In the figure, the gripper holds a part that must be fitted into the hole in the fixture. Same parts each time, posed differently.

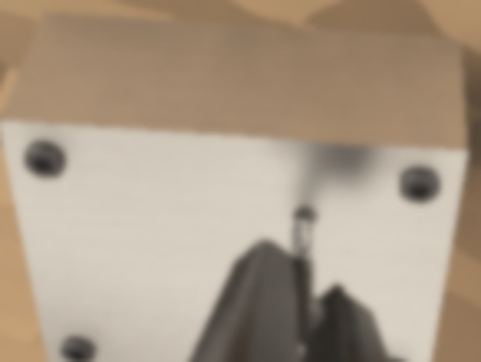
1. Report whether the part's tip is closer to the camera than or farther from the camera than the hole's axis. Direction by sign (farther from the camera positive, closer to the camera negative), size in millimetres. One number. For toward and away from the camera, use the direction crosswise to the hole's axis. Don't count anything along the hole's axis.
+1.1
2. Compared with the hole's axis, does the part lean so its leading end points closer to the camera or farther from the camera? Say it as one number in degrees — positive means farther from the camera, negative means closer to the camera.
+5
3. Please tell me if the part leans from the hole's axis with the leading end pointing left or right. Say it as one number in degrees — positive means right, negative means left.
-4
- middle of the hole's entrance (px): (305, 216)

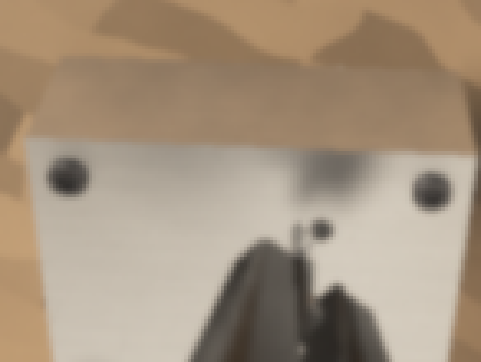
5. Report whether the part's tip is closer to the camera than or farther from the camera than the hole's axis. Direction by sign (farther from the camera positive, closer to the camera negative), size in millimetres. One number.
-2.6
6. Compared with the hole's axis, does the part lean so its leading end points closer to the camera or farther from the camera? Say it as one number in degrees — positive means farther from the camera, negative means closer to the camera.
-4
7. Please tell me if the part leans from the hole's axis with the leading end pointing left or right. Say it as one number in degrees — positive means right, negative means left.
-2
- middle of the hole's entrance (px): (321, 230)

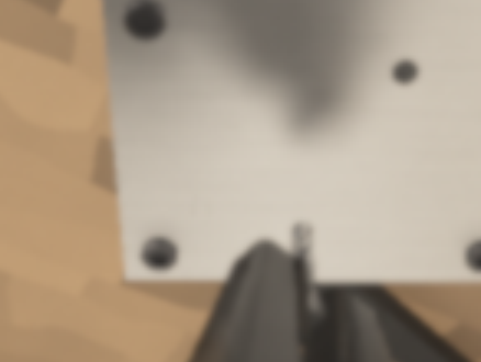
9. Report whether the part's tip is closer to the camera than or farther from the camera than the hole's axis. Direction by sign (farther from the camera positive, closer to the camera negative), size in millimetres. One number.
+14.9
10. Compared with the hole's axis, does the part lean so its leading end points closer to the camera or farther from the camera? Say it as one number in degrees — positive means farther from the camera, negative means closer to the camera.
-1
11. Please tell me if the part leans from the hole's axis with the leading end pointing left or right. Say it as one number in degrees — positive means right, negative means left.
+2
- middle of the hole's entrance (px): (405, 72)

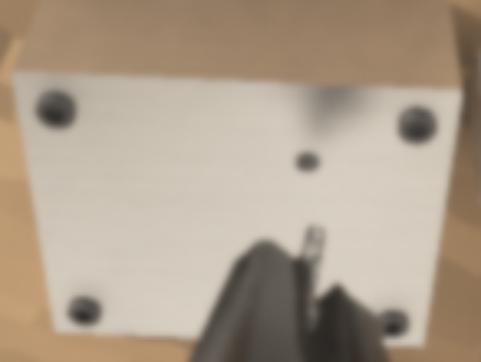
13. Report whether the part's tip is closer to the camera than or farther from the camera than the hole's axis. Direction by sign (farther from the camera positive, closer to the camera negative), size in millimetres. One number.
+3.3
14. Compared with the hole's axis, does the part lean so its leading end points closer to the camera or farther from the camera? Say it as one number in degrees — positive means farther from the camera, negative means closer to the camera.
+2
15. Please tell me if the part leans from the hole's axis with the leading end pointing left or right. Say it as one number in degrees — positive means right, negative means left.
+6
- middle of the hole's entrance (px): (307, 162)

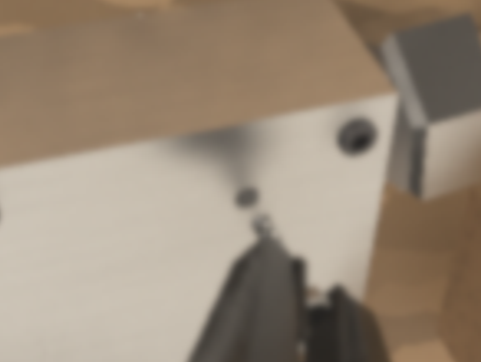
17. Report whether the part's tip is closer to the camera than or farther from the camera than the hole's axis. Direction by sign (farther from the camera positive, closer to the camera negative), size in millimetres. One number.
+3.6
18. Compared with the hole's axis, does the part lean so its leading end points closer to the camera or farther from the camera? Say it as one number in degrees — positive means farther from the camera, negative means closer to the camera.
+2
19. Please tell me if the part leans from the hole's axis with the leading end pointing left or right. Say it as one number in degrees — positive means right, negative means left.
-2
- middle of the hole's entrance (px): (247, 198)

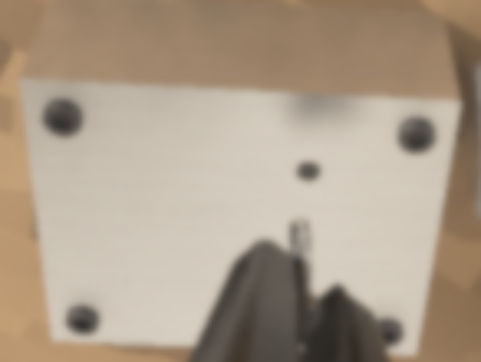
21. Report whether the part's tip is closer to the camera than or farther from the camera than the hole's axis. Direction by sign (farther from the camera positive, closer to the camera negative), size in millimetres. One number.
-0.3
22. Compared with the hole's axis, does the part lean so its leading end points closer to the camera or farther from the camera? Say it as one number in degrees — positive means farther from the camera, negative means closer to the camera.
-2
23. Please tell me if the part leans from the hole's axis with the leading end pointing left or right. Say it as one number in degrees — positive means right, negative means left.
-1
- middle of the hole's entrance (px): (308, 171)

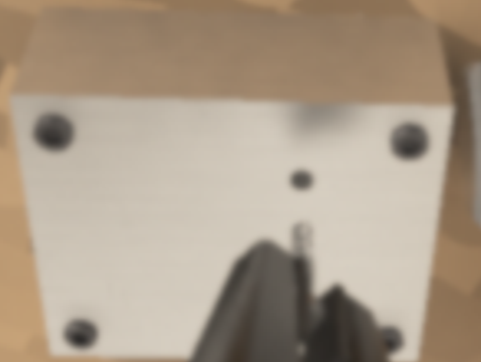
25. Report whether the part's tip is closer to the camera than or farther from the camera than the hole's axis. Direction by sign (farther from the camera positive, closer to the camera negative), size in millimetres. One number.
0.0
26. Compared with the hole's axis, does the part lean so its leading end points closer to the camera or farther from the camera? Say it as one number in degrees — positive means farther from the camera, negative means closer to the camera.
0
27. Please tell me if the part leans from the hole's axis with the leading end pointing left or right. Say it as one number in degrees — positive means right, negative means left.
0
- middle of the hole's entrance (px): (302, 180)

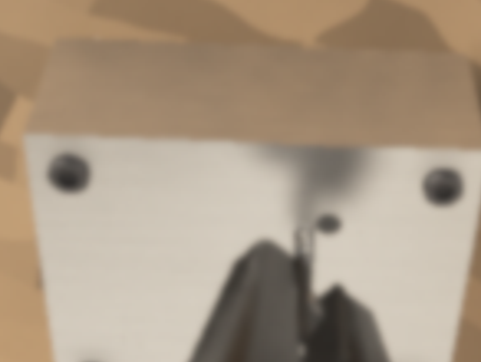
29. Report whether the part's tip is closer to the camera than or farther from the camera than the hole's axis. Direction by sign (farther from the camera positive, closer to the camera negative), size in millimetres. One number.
+0.1
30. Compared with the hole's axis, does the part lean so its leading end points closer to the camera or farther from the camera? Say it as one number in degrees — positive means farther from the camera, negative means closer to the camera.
+2
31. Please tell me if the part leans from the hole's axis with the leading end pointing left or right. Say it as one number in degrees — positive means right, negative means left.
+1
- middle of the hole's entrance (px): (328, 224)
